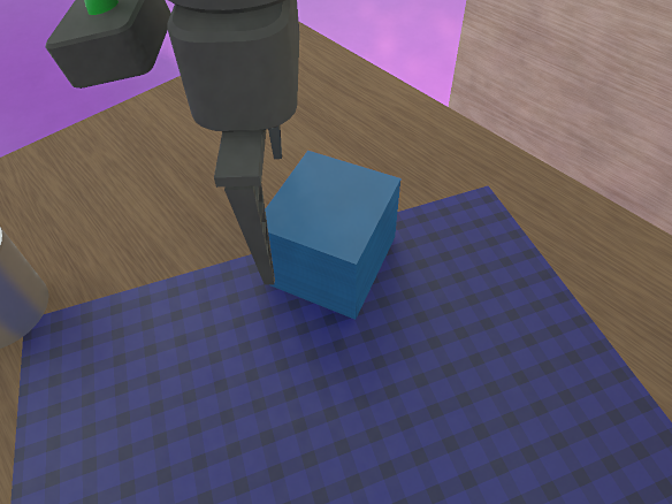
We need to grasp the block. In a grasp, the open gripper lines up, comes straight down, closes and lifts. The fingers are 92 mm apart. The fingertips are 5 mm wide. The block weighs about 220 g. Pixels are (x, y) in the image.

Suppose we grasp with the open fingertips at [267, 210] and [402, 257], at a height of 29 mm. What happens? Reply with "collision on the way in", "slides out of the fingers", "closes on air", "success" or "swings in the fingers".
success
